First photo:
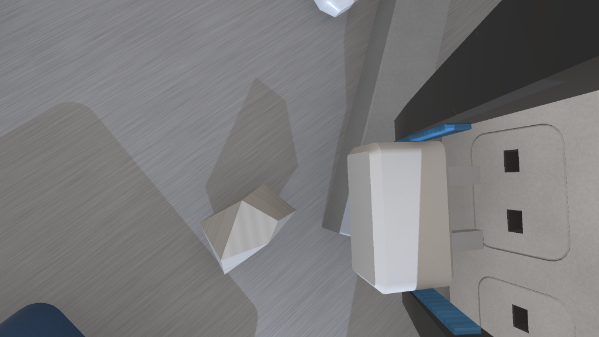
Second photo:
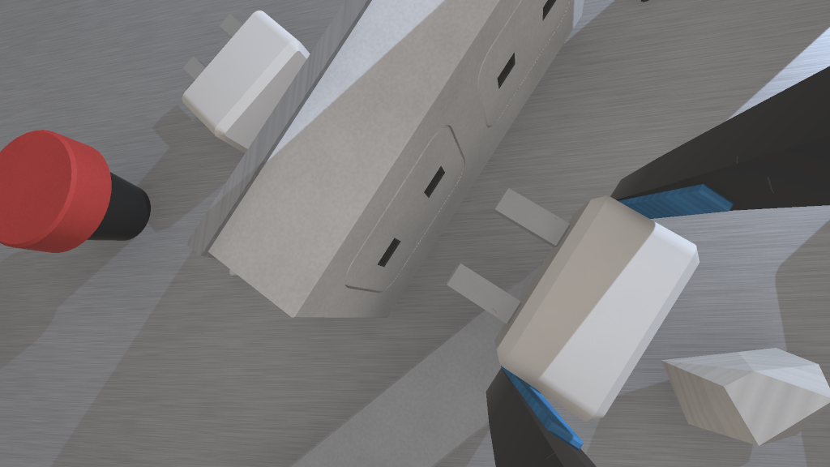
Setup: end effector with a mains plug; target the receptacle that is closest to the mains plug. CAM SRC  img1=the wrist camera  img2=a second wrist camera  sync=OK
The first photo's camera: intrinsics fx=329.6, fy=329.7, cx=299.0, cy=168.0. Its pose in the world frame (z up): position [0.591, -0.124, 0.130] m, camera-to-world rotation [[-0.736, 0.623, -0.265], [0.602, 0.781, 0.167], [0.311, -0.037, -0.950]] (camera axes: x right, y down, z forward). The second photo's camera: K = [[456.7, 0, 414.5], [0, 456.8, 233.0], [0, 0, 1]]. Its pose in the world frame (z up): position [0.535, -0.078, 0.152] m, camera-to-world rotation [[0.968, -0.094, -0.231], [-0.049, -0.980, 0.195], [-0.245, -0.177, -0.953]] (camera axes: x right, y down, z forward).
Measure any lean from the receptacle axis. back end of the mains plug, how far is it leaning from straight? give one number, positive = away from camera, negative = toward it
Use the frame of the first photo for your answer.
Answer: +7°
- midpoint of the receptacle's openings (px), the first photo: (513, 191)
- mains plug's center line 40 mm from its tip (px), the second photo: (622, 326)
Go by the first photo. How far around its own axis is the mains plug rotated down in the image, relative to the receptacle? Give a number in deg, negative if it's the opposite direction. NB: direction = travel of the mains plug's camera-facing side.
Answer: 0
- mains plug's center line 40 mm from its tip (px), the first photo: (370, 214)
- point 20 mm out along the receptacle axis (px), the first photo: (469, 194)
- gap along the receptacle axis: 17.1 mm
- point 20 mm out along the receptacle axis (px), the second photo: (476, 257)
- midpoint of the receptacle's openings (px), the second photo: (412, 217)
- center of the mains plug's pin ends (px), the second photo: (476, 236)
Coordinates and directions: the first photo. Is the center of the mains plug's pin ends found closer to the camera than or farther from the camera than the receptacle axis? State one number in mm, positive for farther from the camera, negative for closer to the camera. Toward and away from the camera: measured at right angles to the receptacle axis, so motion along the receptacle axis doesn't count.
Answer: -0.1
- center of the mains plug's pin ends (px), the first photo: (478, 206)
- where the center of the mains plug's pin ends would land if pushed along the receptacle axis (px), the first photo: (515, 203)
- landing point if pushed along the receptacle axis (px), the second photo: (420, 202)
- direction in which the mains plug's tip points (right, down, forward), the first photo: [0.98, -0.04, 0.20]
